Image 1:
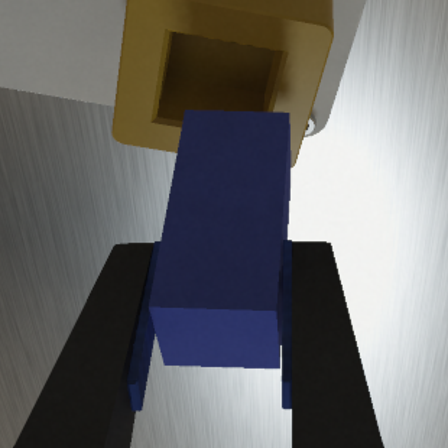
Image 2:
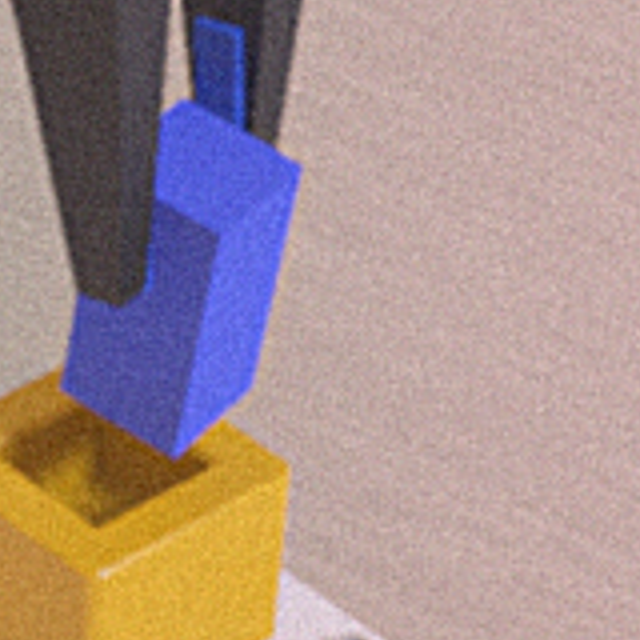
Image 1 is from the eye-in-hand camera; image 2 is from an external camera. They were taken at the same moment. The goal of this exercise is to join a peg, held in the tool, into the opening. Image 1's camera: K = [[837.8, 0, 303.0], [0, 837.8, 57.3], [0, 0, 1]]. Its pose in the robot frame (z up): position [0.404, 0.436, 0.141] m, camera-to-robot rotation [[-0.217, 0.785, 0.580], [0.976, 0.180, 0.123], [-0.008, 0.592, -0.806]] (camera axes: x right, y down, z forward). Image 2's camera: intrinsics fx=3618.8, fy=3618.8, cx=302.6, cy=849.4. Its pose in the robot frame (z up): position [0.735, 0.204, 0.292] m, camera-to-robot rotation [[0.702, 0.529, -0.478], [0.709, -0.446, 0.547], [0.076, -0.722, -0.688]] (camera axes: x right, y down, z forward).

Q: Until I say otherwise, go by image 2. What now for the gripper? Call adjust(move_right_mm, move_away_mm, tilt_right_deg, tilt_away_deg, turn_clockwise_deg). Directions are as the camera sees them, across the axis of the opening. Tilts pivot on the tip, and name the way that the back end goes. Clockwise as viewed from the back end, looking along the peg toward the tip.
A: adjust(-5.9, -1.2, -6, 6, 13)
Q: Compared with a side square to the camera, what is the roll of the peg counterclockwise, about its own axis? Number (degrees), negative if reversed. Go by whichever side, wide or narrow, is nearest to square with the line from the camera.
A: -27
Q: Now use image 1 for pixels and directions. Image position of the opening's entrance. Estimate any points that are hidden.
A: [217, 88]
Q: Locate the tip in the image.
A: [240, 144]
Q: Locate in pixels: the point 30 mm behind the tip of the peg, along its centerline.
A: [220, 316]
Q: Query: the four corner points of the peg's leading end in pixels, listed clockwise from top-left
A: [185, 109], [289, 112], [291, 177], [195, 174]
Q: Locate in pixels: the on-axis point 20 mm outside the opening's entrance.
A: [205, 172]
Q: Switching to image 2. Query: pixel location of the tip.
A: [156, 388]
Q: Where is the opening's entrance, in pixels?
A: [101, 454]
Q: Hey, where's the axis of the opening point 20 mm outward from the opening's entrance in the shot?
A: [108, 314]
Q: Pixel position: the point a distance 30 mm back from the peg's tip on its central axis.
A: [197, 188]
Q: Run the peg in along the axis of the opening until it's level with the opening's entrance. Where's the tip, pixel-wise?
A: [152, 451]
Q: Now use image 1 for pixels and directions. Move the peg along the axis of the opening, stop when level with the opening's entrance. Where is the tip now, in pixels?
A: [244, 108]
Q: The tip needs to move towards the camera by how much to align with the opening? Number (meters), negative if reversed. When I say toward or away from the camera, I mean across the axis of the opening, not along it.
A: 0.004
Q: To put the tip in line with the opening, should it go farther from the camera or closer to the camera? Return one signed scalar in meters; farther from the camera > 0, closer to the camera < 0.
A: -0.004
